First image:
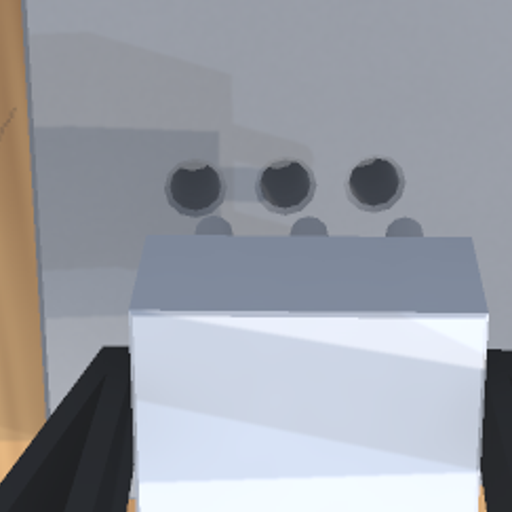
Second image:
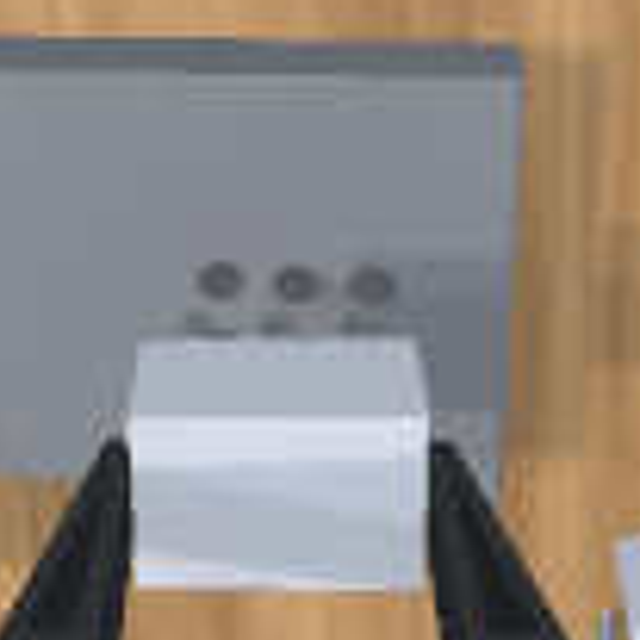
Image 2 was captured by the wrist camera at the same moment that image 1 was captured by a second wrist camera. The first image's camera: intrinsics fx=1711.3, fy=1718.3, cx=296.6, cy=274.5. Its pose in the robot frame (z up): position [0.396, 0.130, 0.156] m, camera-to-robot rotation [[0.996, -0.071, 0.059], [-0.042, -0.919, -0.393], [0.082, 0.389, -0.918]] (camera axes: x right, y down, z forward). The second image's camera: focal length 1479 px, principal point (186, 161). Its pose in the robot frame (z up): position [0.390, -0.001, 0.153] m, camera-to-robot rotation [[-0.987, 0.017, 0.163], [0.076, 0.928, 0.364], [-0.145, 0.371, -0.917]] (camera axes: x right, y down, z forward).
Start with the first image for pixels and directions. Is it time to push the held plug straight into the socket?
No. Swing the held plug's back end 5 degrees right, pivoting on its leading end. Move the held plug 1 mm left and 1 mm to the near side. Then slide it straight in.

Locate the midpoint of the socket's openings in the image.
(285, 227)

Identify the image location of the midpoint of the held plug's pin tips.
(308, 277)

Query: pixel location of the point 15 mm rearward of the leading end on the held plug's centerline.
(308, 356)

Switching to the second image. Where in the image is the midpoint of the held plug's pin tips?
(277, 361)

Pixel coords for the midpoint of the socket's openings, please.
(297, 321)

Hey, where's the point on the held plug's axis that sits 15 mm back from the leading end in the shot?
(278, 441)

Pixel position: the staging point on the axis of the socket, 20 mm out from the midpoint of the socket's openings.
(281, 421)

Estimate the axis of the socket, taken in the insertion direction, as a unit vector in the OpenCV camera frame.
[0.14, -0.37, 0.92]

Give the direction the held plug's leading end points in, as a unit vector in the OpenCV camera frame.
[0.05, -0.36, 0.93]

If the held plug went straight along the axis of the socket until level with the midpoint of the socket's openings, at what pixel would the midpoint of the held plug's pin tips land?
(285, 315)

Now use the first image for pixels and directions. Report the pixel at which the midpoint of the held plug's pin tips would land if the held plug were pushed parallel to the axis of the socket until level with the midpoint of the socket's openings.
(298, 234)

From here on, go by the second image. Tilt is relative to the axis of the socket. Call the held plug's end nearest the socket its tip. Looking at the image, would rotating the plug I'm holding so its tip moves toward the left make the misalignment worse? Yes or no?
Yes
